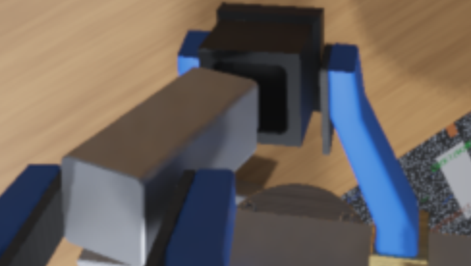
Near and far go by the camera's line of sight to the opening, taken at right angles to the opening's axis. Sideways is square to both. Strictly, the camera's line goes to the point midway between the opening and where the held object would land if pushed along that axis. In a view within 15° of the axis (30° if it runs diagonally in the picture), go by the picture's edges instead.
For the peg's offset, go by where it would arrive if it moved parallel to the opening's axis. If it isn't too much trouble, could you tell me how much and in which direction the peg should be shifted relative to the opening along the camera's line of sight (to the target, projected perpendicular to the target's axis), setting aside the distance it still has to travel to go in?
2.1 mm away from the camera
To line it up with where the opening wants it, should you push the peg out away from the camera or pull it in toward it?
Push out
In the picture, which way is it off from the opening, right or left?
left
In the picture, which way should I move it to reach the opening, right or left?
right
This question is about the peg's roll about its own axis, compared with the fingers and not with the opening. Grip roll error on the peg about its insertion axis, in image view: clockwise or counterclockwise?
clockwise
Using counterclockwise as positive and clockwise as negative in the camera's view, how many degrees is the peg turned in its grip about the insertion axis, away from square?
-3°
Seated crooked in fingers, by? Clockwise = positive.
+3°
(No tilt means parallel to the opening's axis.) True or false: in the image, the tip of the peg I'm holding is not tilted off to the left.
True
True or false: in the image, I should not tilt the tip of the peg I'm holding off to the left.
False
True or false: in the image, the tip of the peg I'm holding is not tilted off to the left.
True
